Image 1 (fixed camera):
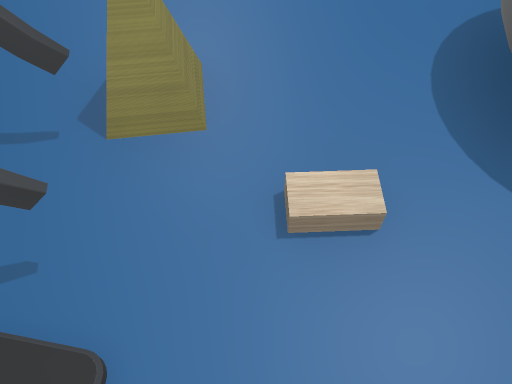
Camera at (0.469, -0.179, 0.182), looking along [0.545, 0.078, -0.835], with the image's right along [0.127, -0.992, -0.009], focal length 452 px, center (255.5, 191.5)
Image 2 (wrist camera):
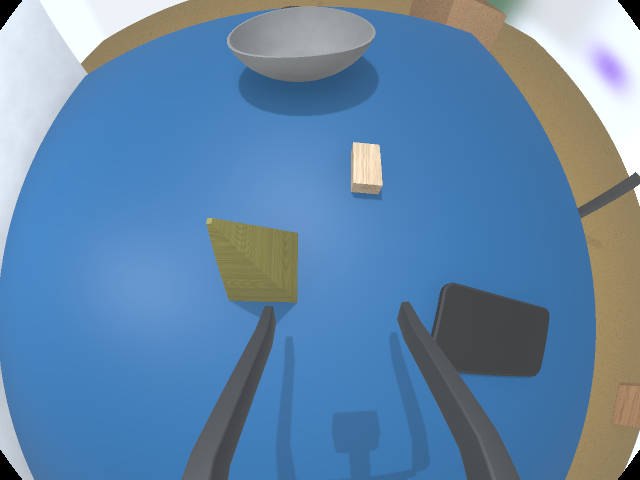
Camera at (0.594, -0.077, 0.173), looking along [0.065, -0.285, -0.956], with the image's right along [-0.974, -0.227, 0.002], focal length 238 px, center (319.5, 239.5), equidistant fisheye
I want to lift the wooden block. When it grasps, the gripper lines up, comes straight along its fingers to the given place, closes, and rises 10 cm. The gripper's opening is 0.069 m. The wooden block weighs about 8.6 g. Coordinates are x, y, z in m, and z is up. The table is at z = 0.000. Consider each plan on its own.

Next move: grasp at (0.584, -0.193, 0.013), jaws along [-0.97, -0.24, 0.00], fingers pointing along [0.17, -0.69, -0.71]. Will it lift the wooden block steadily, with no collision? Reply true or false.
true

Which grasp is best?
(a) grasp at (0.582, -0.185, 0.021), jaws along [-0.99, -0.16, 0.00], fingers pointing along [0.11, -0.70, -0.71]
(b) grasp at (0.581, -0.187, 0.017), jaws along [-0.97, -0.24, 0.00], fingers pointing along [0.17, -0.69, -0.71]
(b)

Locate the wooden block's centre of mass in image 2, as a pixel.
(365, 167)

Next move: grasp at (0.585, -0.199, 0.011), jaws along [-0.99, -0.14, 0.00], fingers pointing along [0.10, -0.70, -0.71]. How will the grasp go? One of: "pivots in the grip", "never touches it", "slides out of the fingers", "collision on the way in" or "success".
success

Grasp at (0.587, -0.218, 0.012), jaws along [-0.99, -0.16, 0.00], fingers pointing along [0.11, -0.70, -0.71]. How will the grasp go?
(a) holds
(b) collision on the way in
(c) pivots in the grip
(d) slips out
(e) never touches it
a

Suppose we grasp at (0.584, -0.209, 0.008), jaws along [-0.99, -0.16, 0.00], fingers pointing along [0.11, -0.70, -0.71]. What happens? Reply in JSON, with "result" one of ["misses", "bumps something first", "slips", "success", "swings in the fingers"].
{"result": "success"}

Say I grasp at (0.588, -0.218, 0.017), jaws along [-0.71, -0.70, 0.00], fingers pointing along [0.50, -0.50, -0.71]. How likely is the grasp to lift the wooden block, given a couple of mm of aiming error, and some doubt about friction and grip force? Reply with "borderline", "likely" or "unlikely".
unlikely

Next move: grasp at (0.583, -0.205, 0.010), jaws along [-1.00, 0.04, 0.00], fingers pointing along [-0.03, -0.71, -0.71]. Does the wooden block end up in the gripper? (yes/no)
yes
